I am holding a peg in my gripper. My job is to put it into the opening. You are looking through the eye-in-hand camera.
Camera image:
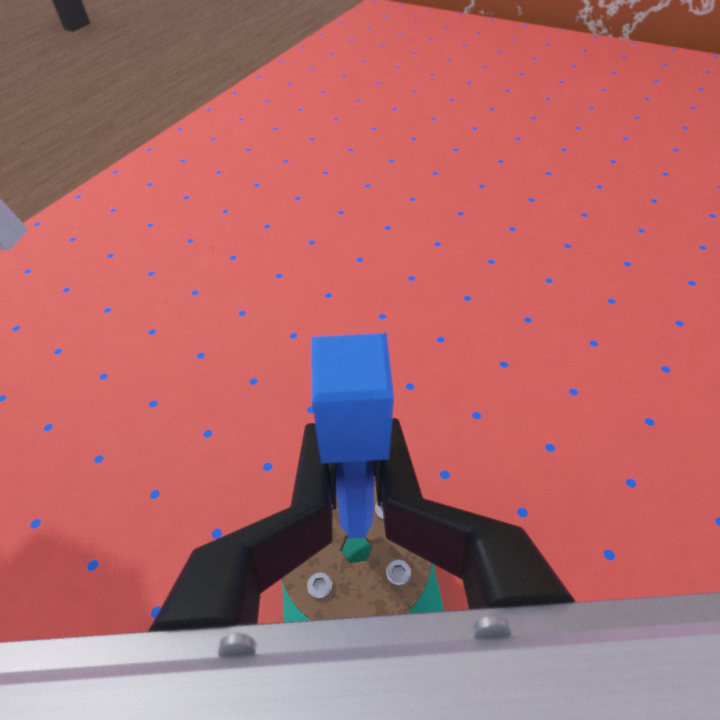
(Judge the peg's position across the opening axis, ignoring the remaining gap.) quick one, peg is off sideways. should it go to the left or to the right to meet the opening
to the left
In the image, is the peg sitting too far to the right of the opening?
Yes
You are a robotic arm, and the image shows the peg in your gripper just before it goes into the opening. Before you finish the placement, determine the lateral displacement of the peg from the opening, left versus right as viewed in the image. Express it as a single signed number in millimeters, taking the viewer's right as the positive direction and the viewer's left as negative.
+1 mm
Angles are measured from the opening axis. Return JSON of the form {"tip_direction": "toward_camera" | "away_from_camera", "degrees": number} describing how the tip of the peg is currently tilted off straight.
{"tip_direction": "away_from_camera", "degrees": 5}
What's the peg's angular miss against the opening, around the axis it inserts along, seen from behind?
5 degrees clockwise
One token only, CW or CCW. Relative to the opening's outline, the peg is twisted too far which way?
CW
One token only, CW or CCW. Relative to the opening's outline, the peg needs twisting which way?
CCW
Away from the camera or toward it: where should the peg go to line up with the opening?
Toward it
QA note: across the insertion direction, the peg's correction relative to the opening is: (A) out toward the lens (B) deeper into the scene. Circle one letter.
A
